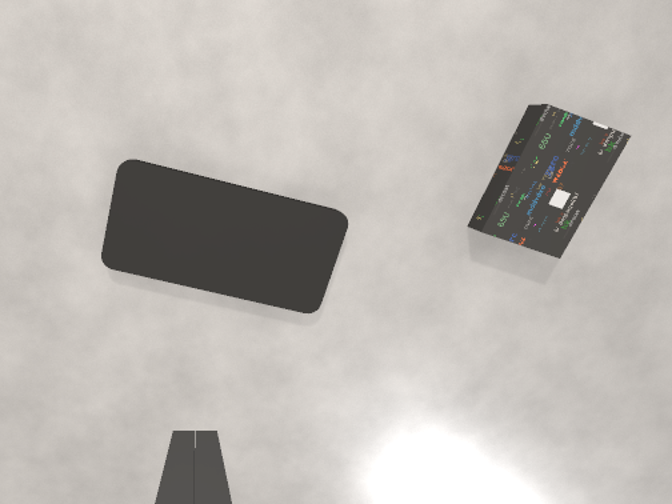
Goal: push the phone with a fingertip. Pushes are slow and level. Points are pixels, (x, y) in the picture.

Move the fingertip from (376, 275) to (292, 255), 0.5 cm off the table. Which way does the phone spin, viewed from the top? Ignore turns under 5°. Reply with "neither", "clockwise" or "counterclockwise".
neither
